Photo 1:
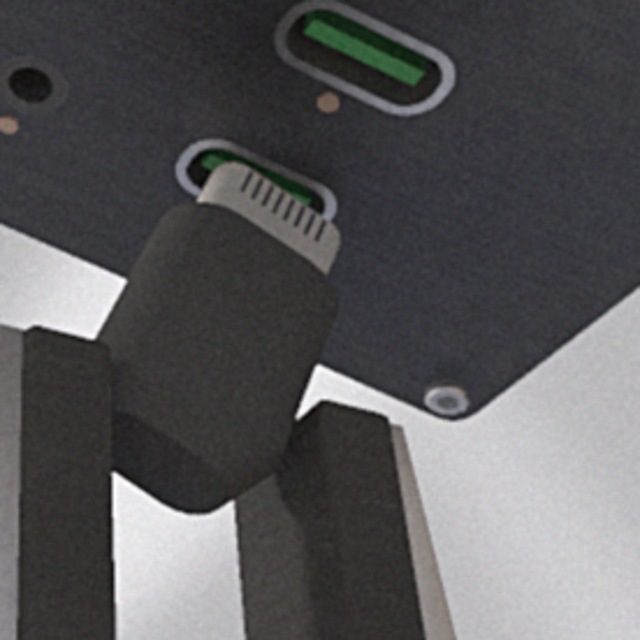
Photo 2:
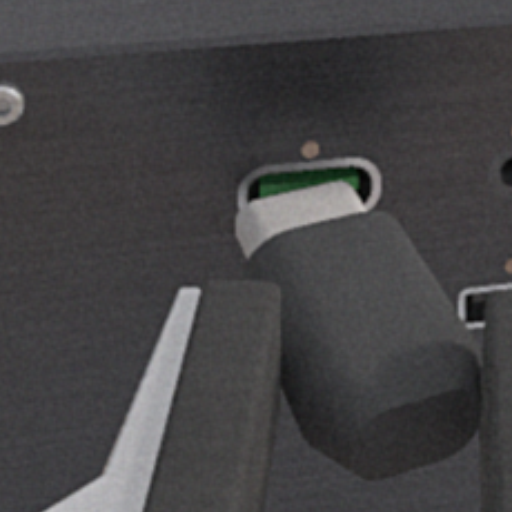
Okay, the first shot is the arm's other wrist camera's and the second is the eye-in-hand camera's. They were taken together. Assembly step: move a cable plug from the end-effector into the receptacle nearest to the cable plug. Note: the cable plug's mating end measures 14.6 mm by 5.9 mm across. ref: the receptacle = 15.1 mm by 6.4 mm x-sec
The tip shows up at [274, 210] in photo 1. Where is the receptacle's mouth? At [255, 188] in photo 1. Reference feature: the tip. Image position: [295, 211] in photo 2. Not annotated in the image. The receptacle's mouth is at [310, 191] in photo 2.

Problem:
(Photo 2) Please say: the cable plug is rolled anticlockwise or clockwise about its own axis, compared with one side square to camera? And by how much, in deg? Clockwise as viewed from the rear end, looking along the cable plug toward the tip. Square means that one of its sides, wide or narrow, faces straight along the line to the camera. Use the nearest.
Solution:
clockwise, 23.5 degrees

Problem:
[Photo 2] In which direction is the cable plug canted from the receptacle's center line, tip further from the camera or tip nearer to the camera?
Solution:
nearer

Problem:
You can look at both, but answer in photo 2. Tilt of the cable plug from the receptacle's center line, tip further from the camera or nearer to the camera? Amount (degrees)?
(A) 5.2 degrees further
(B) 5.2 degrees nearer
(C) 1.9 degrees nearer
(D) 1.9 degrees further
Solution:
C

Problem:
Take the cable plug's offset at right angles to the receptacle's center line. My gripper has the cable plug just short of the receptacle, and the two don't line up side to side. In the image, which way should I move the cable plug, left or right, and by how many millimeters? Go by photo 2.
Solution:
Right, 2 mm

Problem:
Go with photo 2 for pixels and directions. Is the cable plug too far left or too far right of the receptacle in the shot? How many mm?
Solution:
Left, 2 mm

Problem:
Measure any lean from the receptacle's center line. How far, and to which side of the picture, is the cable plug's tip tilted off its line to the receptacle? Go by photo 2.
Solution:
12.7° to the left
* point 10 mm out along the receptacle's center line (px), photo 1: [246, 258]
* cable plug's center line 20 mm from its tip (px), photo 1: [213, 338]
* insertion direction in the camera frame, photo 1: [0.22, -0.74, 0.64]
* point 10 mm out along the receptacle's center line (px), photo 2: [319, 245]
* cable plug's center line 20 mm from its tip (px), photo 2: [355, 321]
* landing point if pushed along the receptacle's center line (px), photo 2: [293, 197]
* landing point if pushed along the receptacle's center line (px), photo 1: [276, 193]

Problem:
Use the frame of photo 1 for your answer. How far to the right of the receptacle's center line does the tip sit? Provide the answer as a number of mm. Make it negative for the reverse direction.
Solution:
2

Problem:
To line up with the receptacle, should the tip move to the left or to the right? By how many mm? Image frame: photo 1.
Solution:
left, 2 mm
